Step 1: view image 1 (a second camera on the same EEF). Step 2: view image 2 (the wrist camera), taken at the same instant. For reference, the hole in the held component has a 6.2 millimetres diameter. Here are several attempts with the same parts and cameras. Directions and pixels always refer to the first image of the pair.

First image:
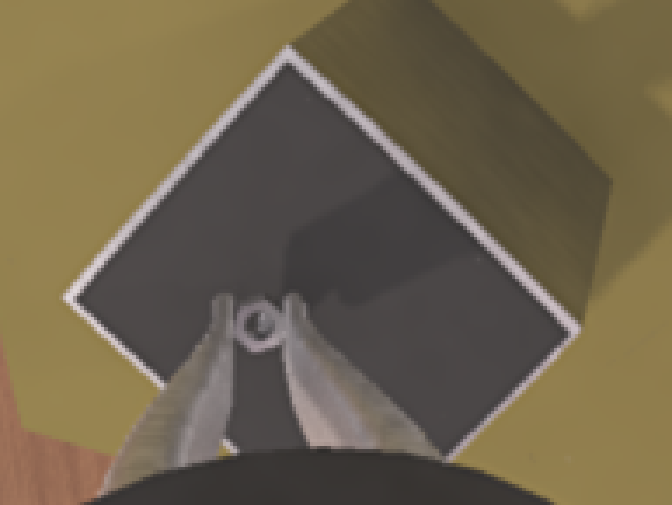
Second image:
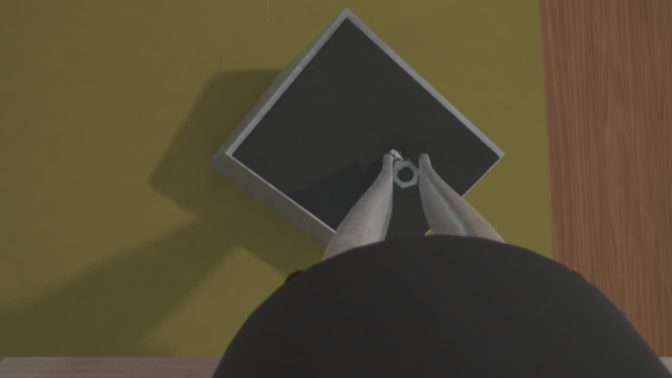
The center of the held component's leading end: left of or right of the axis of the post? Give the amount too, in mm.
left, 2.9 mm
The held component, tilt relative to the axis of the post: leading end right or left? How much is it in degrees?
left, 9 degrees
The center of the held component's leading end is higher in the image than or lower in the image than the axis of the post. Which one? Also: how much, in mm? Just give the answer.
higher, 2.0 mm
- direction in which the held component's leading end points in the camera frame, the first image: [-0.05, -0.31, 0.95]

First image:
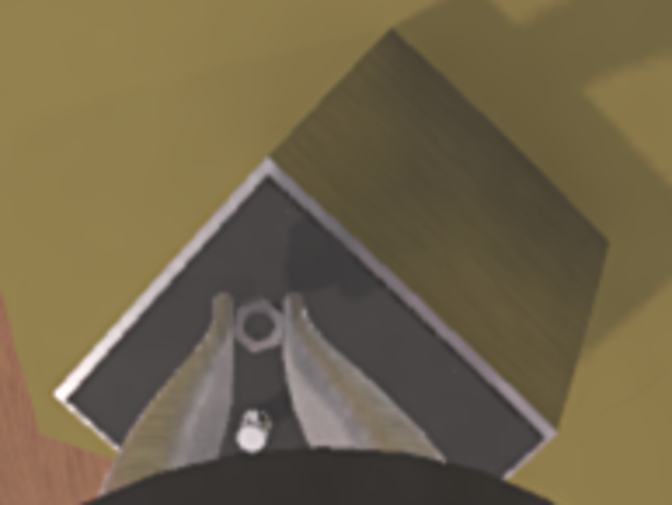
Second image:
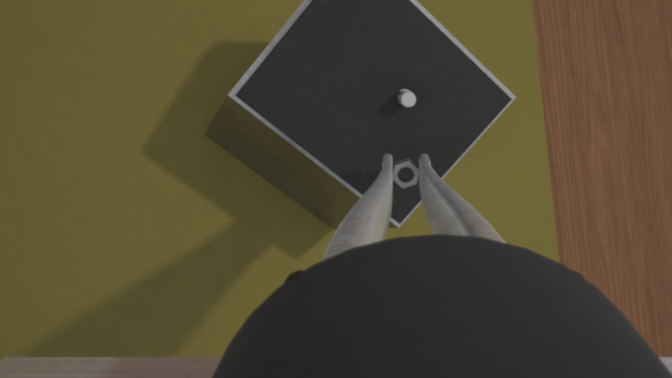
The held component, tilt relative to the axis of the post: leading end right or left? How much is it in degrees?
left, 8 degrees
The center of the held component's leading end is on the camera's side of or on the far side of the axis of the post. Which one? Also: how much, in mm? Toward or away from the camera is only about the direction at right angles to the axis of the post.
camera's side, 26.4 mm
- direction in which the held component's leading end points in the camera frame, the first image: [0.00, -0.28, 0.96]
